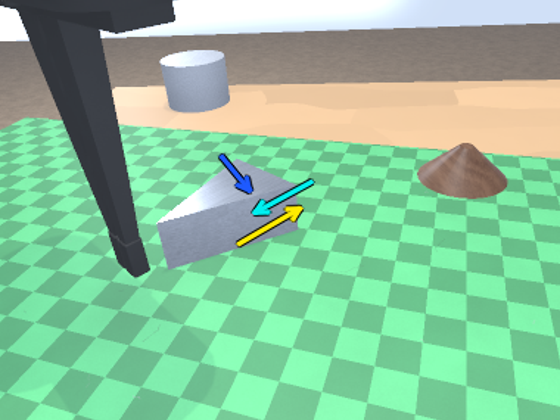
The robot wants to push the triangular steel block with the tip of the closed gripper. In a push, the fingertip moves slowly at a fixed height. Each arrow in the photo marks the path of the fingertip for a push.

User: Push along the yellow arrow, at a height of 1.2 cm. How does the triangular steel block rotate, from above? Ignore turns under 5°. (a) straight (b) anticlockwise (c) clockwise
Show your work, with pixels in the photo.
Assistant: The push goes from (238, 243) to (300, 208).
In the photo, it goes mostly right.
The center of mass is at (235, 209). Projected to the push's height, it's at (236, 214).
The push's line passes below the center of mass.
Pushing right, below the center of mass, turns it counterclockwise.
Answer: b
